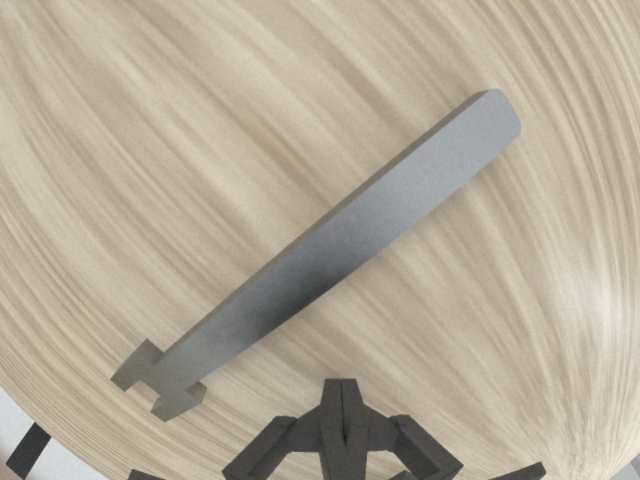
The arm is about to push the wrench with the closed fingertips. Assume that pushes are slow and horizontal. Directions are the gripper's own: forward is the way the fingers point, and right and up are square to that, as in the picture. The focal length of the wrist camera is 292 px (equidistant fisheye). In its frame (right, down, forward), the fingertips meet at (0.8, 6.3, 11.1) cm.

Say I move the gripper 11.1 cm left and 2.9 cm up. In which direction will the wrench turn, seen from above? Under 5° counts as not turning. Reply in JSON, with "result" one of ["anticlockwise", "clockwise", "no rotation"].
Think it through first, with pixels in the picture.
The push goes from (339, 389) to (92, 311).
In the picture, it goes mostly left.
The center of mass is at (247, 314).
The push's line passes below the center of mass.
Pushing left, below the center of mass, turns it clockwise.
Answer: {"result": "clockwise"}
